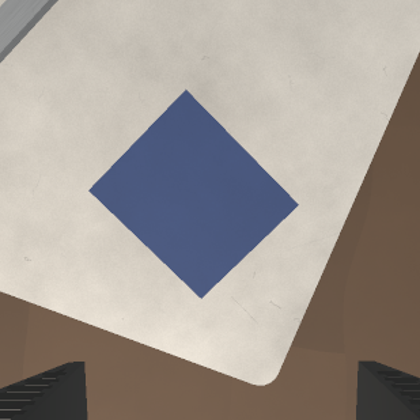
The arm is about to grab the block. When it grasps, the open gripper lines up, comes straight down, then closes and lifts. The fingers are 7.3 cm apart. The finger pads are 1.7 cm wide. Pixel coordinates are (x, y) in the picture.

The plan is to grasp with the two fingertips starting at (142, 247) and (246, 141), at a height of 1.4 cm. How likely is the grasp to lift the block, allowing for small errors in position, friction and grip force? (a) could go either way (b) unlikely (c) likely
c
